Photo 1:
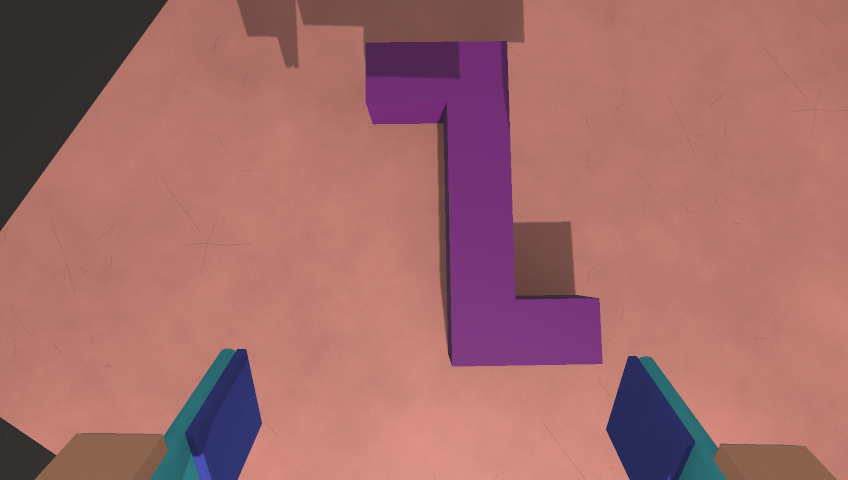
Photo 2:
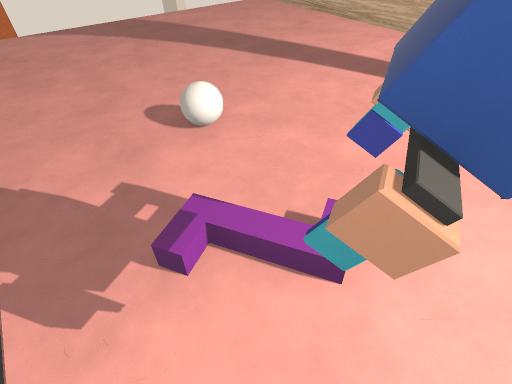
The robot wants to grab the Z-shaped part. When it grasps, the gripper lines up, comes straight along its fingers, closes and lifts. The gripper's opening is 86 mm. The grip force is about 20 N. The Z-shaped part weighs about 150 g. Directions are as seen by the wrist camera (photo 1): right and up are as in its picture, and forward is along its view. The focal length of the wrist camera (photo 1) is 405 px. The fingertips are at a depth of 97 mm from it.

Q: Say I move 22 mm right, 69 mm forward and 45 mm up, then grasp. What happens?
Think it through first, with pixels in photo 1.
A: Open fingertips: [379, 215] and [588, 220]
Their height above the table: 38 mm
Way in: clear.
Between the pads: nothing. They close 6 mm short of it.
Answer: The fingers miss it, and close on air.

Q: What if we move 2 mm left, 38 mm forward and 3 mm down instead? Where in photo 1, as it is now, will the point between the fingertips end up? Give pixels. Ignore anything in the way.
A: [427, 357]

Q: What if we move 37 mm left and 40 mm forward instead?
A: [321, 346]

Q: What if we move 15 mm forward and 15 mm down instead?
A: [434, 425]

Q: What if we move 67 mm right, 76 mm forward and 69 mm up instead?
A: [586, 163]
